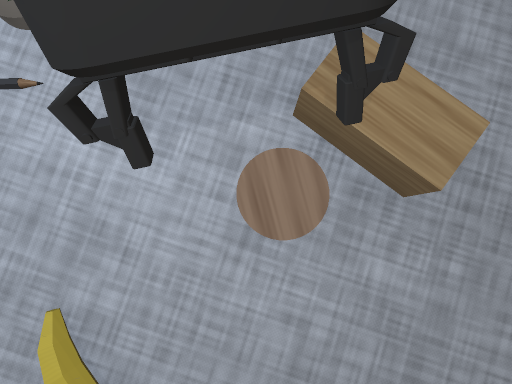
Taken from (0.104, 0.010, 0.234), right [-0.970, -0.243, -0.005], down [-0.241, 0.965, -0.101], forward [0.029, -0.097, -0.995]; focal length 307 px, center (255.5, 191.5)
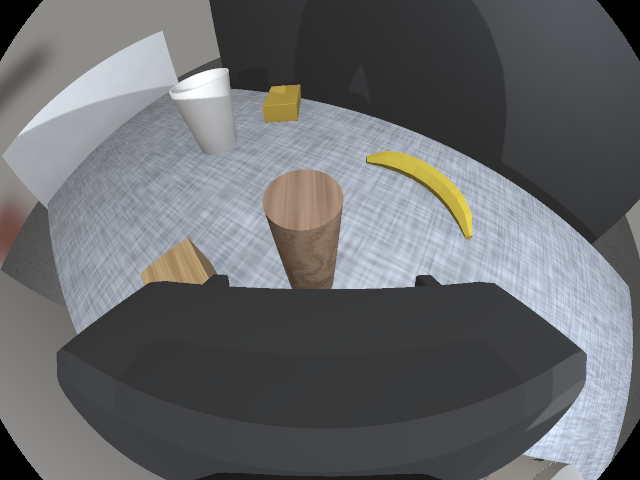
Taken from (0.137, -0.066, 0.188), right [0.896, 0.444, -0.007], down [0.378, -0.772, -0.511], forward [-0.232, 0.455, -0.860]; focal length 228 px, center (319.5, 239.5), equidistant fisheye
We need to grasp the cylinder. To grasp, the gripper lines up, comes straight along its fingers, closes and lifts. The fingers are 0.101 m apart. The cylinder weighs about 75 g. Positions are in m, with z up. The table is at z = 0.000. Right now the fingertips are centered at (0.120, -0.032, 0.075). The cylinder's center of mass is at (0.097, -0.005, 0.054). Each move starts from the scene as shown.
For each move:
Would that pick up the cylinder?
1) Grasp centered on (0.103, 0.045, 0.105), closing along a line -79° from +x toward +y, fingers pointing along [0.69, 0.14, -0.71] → No.
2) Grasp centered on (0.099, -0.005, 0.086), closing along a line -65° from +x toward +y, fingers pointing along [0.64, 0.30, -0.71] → Yes.
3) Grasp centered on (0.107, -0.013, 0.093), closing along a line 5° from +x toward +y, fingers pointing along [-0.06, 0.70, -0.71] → Yes.
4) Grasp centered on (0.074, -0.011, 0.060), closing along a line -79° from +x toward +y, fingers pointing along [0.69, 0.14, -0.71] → No.
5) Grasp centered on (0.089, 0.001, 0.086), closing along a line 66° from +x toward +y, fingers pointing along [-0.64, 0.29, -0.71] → Yes.
